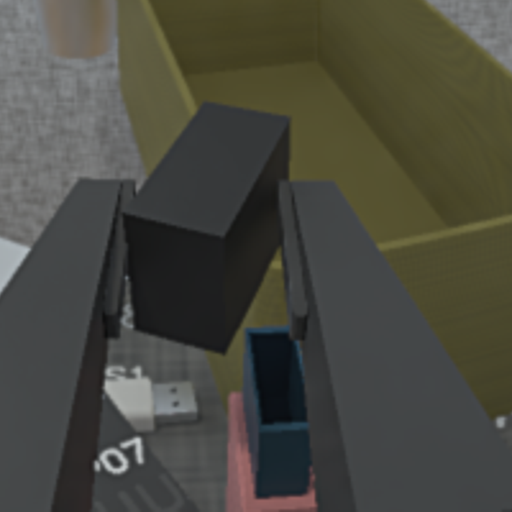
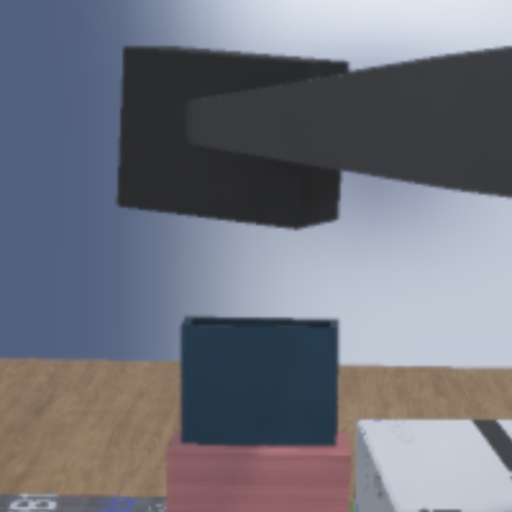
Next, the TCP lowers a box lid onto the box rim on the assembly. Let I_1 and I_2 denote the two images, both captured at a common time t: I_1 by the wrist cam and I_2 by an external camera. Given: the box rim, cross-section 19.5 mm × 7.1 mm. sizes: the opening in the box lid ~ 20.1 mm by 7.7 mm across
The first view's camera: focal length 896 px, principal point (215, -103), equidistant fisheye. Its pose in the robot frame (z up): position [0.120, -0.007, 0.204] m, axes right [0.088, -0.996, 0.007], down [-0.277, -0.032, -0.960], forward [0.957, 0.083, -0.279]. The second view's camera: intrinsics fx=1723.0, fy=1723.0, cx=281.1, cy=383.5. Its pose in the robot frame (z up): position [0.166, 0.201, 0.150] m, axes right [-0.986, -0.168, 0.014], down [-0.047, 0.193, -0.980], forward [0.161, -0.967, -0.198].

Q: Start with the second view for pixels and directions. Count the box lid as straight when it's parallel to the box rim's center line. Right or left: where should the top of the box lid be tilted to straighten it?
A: left
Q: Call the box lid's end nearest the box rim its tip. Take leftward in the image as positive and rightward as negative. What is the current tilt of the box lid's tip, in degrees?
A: 3°
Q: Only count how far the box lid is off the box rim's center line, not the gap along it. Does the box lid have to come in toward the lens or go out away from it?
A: out
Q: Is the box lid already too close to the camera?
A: Yes
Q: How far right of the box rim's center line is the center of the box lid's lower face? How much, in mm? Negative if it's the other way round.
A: -4.2
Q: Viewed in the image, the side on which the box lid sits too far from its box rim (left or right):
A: Left
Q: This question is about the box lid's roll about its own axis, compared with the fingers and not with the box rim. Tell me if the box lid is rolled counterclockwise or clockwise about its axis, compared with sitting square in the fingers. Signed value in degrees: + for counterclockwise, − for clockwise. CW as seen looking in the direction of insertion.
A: -21
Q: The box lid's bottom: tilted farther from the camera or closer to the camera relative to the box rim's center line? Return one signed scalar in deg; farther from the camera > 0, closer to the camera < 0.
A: 2
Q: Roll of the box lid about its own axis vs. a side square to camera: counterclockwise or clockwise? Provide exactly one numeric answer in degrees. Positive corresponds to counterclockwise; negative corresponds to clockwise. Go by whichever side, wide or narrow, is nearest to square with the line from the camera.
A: -27
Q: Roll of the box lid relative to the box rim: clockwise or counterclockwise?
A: Clockwise
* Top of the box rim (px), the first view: (278, 375)
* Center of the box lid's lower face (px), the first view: (215, 280)
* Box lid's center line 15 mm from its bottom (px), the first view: (213, 187)
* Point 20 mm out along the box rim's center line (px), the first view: (286, 262)
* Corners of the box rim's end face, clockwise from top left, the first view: (244, 327), (295, 325), (316, 428), (259, 432)
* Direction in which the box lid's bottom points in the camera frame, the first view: [0.02, 0.94, 0.33]
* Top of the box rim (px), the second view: (261, 322)
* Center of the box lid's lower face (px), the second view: (227, 214)
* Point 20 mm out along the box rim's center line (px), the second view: (262, 161)
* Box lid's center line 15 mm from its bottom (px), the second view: (235, 86)
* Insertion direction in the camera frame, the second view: [-0.01, 0.98, 0.20]
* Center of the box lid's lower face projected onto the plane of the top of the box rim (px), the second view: (226, 332)
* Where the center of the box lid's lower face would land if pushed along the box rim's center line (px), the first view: (214, 358)
